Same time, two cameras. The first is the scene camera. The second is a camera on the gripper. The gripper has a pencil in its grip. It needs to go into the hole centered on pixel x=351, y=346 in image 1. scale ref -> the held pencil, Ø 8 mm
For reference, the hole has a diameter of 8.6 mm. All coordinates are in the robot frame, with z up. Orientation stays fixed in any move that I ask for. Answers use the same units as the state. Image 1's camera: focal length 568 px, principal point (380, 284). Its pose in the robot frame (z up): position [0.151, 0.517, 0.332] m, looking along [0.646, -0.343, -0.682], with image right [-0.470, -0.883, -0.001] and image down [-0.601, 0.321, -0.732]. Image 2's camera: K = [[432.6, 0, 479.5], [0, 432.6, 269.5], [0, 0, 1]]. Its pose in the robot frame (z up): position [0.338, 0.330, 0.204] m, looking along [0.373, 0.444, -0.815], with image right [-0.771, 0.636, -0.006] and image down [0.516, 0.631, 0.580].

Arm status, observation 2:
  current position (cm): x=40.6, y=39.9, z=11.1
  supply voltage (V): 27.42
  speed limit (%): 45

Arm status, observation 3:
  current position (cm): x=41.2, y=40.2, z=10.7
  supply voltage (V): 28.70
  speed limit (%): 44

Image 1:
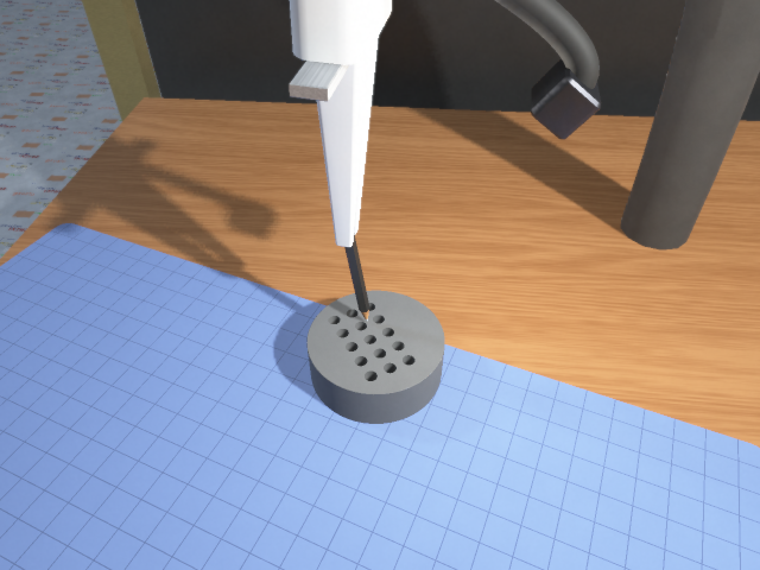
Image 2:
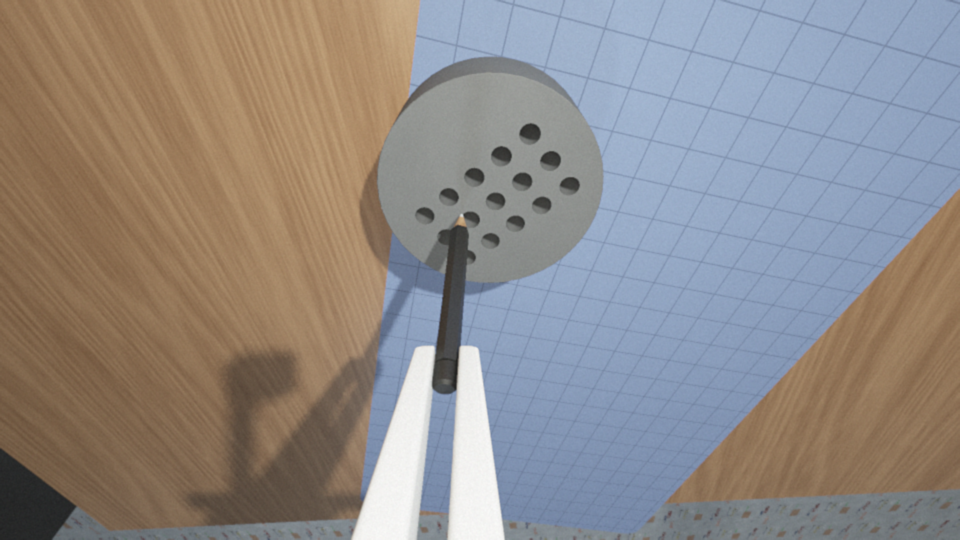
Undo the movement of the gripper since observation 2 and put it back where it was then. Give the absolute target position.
x=40.6, y=39.9, z=11.1

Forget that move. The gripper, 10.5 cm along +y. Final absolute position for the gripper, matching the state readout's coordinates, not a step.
x=41.2, y=50.7, z=10.7
